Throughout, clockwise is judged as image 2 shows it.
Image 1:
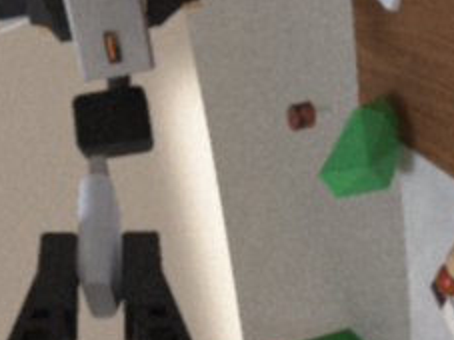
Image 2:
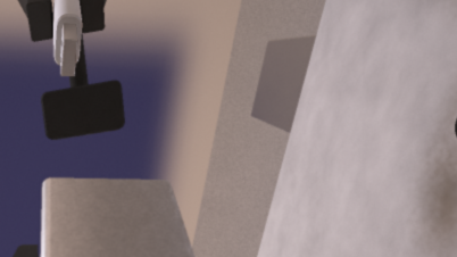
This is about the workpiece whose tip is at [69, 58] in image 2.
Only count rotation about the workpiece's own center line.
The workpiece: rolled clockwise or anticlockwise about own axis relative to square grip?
clockwise
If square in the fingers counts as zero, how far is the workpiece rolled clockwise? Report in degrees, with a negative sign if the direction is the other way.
11
